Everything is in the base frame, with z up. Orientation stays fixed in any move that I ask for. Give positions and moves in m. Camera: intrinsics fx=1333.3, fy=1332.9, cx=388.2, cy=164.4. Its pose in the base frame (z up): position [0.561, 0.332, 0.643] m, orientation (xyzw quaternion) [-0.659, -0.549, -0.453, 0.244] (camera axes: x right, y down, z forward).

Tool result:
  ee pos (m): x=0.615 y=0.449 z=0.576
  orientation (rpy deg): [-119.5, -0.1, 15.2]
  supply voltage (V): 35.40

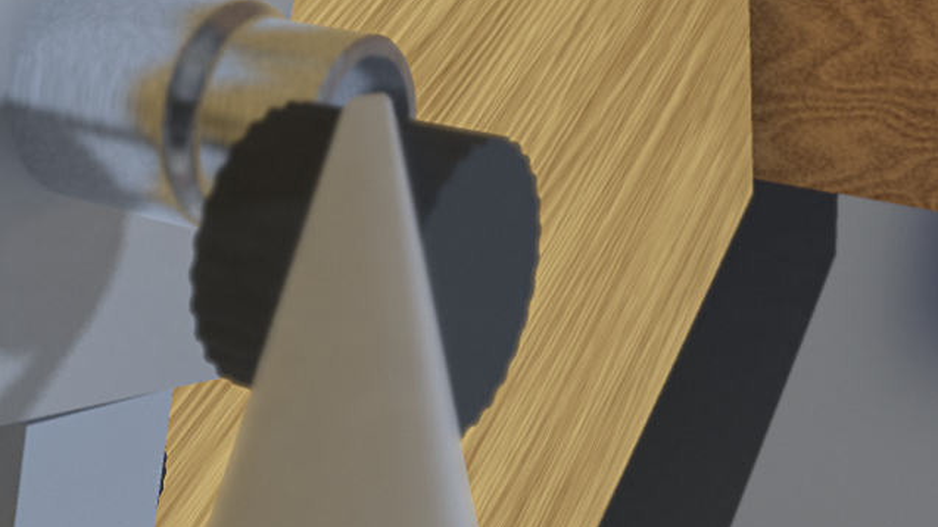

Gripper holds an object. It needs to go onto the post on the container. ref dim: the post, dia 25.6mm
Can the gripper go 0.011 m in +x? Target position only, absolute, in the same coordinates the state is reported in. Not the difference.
x=0.626 y=0.449 z=0.576

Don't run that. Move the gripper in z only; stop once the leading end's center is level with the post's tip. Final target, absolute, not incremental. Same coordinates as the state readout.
x=0.615 y=0.449 z=0.576
